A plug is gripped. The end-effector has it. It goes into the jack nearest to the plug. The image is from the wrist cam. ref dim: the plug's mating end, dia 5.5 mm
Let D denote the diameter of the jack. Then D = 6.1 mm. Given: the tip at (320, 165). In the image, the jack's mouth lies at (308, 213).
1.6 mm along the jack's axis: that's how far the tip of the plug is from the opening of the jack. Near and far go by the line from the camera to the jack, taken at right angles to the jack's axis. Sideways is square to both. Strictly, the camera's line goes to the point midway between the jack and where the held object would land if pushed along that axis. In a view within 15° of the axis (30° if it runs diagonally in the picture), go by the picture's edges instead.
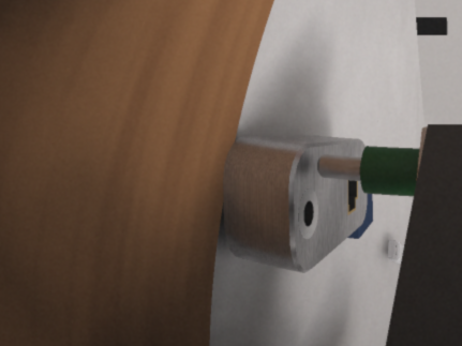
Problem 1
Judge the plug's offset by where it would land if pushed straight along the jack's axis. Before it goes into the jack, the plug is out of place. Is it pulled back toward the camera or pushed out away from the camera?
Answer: Pushed out
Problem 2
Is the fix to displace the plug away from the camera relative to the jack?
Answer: No
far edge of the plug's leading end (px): (323, 166)
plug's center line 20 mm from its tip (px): (406, 172)
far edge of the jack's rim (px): (313, 213)
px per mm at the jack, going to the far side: 1.7
